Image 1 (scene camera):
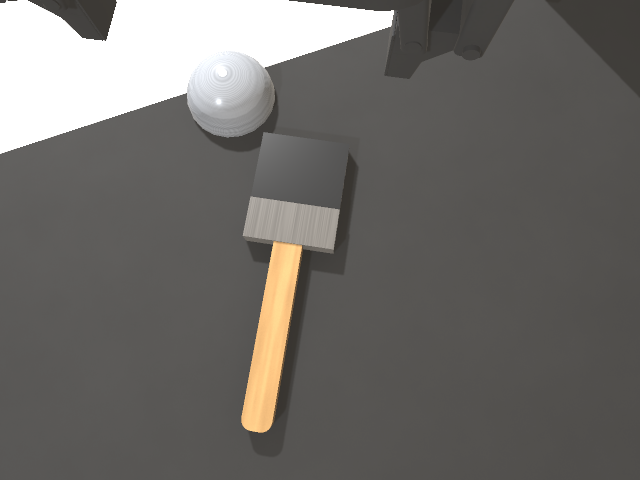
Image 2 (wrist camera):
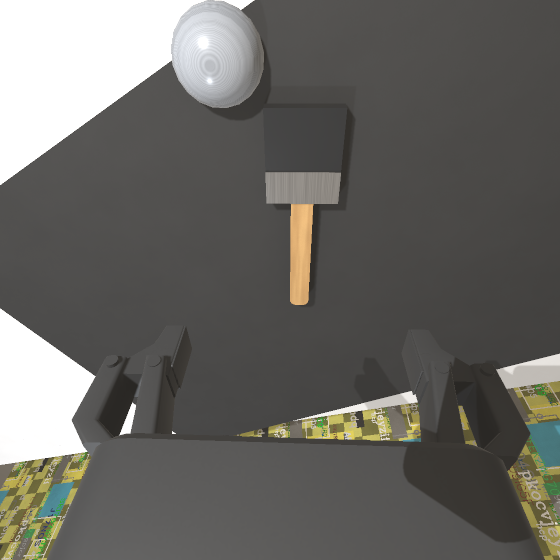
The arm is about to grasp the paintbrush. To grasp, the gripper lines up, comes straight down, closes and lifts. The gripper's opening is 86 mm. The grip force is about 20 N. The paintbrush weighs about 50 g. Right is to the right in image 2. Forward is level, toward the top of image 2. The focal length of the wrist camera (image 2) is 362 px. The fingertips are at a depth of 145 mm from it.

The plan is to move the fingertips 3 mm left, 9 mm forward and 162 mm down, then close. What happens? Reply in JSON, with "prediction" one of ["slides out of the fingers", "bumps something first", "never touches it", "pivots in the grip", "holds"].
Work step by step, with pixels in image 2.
Open fingertips: (235, 161) and (353, 161)
Their height above the table: 16 mm
Way in: clear.
Between the pads: nothing. They close 4 mm short of it.
Answer: {"prediction": "never touches it"}

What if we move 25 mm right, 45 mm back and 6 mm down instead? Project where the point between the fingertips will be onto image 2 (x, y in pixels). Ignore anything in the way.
(343, 393)

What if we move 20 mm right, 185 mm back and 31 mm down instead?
(314, 466)

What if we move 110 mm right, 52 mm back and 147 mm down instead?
(433, 246)

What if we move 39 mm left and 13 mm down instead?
(206, 314)
